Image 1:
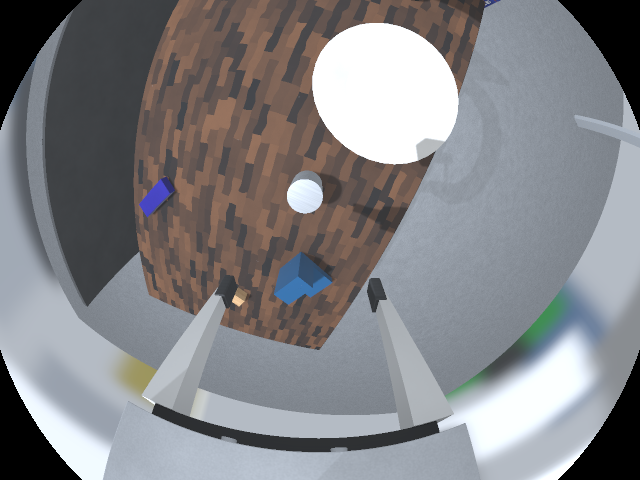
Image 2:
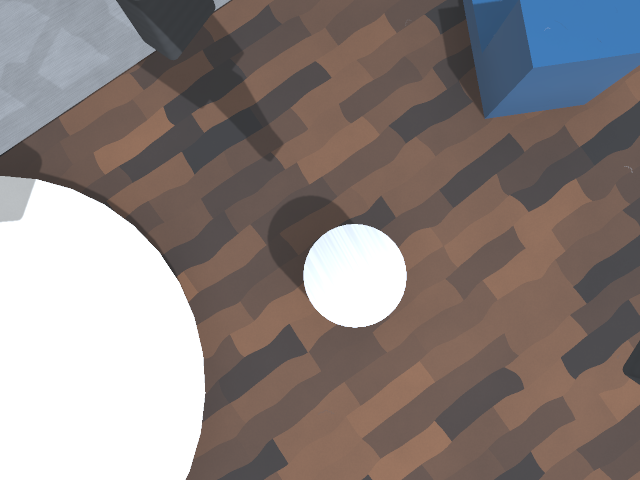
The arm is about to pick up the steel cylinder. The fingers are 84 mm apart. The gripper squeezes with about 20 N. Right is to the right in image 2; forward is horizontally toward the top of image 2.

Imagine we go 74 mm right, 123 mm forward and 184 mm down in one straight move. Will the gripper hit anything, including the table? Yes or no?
Yes
